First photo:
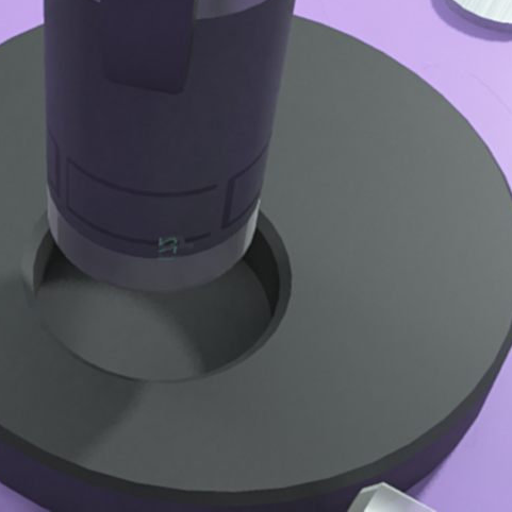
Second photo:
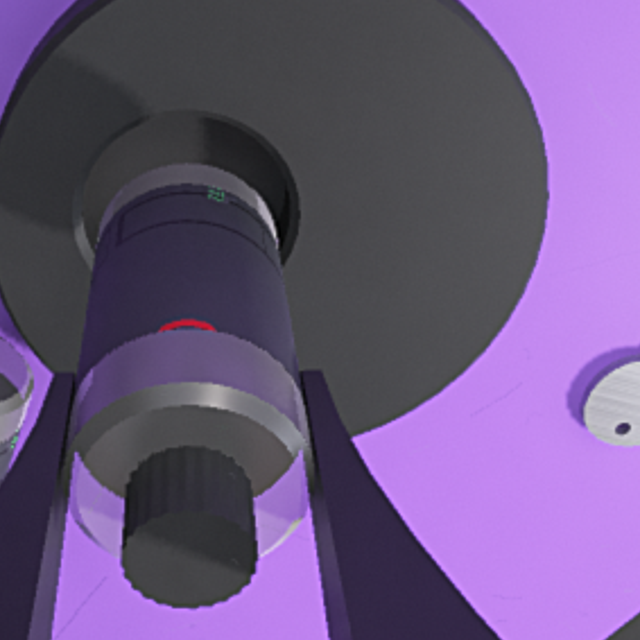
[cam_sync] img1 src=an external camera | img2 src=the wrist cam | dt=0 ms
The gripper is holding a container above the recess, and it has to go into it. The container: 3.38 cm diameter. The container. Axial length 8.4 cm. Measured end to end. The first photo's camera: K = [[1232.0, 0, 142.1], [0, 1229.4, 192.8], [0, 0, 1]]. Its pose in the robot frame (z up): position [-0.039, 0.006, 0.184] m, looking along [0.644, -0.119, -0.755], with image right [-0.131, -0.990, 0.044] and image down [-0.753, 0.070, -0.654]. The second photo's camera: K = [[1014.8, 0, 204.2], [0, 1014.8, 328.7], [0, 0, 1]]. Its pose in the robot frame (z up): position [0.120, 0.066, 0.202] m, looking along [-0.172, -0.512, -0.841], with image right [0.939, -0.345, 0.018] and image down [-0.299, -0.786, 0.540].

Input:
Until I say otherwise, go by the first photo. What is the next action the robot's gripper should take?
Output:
It's lined up and straight, so push it straight in.
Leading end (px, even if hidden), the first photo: [151, 217]
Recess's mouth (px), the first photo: [157, 268]
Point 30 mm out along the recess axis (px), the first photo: [167, 149]
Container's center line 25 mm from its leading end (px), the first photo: [159, 110]
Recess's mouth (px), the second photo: [186, 218]
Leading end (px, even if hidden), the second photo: [187, 241]
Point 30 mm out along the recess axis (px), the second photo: [187, 294]
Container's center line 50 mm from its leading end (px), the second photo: [188, 396]
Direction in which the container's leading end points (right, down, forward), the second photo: [-0.02, -0.54, 0.84]
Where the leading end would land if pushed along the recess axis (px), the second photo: [186, 211]
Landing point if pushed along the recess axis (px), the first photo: [147, 265]
